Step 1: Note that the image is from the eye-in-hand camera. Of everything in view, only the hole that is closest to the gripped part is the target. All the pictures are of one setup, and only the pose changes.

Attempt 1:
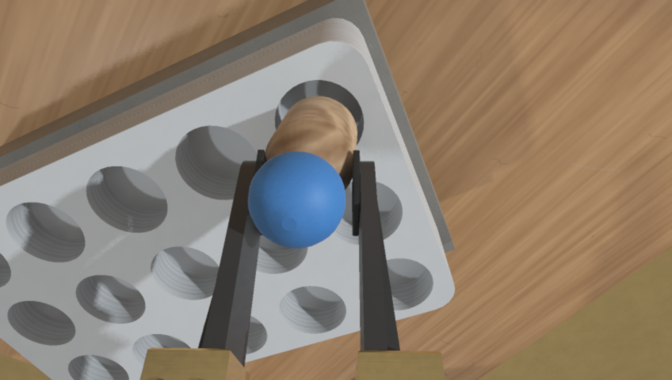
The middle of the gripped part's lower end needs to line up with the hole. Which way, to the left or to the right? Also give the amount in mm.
Left, 0.5 mm
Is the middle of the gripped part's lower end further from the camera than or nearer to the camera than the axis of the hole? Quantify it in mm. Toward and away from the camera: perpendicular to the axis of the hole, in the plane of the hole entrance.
Further, 2.2 mm
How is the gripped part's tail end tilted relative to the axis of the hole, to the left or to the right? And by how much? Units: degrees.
Left, 4 deg
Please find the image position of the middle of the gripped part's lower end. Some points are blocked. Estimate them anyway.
(319, 133)
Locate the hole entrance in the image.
(319, 123)
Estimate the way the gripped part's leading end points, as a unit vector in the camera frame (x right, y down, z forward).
[0.07, -0.44, 0.89]

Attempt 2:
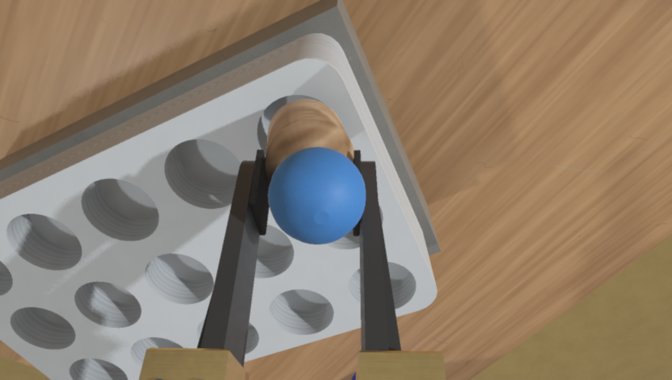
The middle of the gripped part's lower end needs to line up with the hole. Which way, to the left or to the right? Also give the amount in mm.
Left, 2.3 mm
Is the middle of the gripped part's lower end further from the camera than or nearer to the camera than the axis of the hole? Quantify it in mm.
Nearer, 4.1 mm
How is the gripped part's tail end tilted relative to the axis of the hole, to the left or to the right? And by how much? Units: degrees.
Right, 6 deg
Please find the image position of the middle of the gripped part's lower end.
(305, 136)
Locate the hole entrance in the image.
(299, 135)
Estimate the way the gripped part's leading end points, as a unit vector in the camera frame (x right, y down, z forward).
[-0.12, -0.41, 0.91]

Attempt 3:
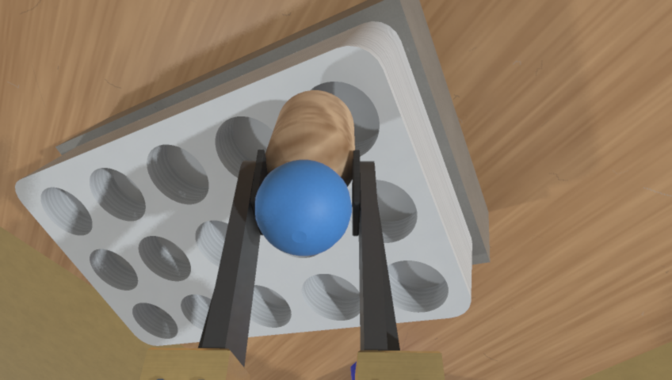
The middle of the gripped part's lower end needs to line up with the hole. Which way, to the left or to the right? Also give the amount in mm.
Right, 4.4 mm
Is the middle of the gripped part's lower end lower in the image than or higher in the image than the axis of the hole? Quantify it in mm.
Higher, 3.6 mm
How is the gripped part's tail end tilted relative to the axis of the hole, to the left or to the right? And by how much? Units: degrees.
Right, 14 deg
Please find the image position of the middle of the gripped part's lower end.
(315, 126)
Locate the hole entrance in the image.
(338, 122)
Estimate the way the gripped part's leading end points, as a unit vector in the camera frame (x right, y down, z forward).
[0.02, -0.53, 0.85]

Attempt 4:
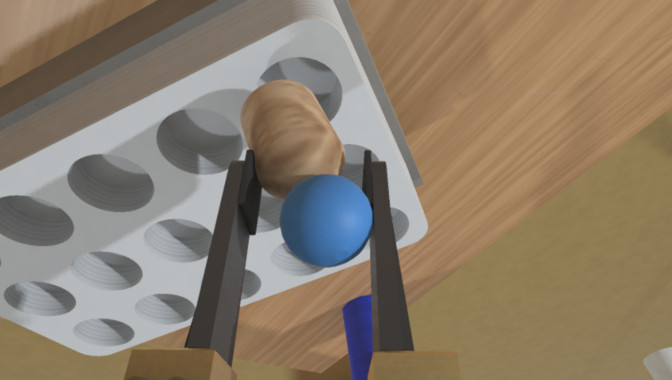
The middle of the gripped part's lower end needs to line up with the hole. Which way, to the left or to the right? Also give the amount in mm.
Right, 7.1 mm
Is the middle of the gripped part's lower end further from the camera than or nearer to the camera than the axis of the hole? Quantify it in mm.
Nearer, 1.5 mm
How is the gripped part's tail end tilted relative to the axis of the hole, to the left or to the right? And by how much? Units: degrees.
Right, 12 deg
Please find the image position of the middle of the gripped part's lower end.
(279, 115)
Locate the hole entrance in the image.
(299, 98)
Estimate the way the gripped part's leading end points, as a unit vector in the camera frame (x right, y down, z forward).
[-0.33, -0.66, 0.68]

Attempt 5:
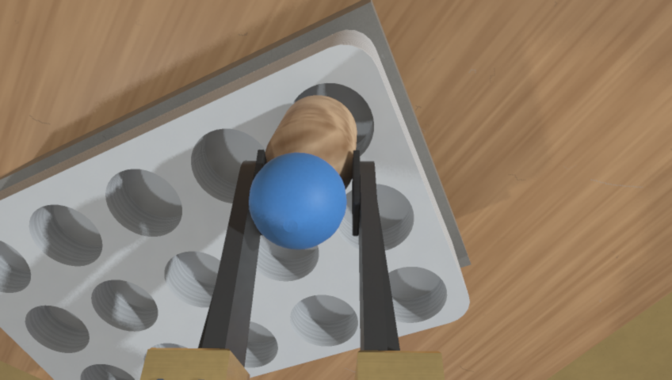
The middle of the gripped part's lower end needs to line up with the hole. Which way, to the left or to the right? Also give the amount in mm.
Right, 3.4 mm
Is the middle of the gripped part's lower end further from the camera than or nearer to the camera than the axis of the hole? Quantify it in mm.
Further, 1.2 mm
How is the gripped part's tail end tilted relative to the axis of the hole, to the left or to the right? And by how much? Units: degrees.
0 deg
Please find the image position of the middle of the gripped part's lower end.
(319, 132)
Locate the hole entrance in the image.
(330, 126)
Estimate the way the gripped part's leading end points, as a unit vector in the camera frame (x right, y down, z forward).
[0.06, -0.46, 0.89]

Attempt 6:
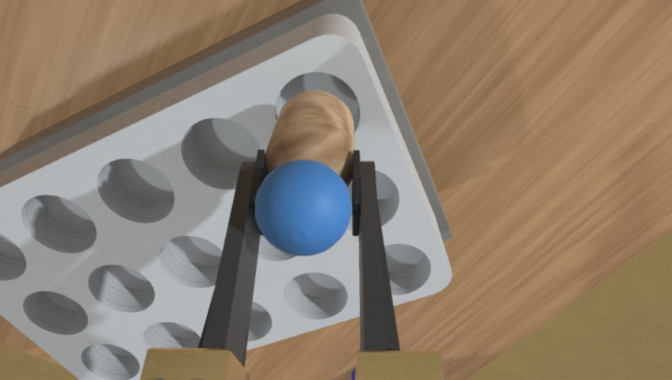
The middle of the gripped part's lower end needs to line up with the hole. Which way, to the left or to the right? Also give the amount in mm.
0.0 mm
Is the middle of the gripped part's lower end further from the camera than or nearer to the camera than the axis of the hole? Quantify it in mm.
0.0 mm
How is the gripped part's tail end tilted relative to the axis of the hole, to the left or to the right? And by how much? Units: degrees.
0 deg
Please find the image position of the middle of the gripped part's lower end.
(315, 126)
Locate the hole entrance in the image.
(317, 114)
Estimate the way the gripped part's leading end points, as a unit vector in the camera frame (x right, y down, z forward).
[0.02, -0.53, 0.85]

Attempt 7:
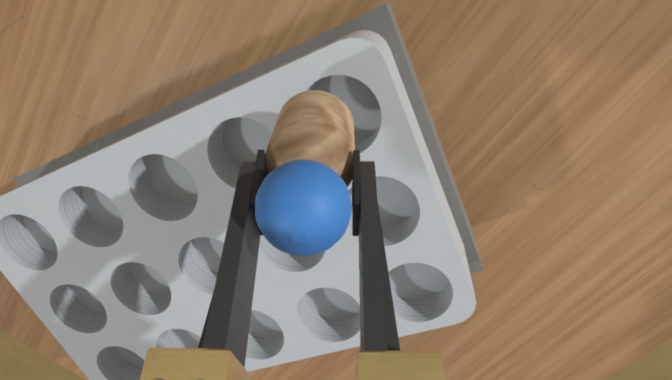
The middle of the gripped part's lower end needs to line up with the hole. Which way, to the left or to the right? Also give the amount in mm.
Right, 6.3 mm
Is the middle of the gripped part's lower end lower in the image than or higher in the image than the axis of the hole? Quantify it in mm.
0.0 mm
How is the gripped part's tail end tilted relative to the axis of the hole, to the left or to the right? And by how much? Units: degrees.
Right, 8 deg
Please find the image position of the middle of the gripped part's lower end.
(315, 126)
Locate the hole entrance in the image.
(339, 117)
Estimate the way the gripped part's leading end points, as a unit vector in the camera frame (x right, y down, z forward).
[0.02, -0.53, 0.85]

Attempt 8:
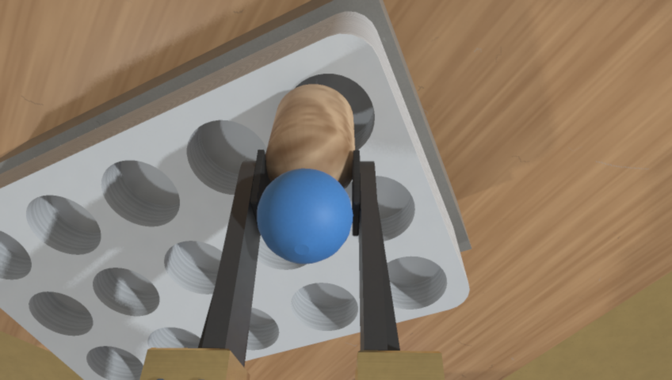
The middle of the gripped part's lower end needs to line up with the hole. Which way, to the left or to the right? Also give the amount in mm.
Right, 4.8 mm
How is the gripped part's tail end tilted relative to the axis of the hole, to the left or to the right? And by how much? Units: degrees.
Right, 5 deg
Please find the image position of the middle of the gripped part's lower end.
(314, 120)
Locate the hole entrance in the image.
(329, 118)
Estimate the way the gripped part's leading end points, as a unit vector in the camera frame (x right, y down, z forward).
[0.01, -0.61, 0.79]
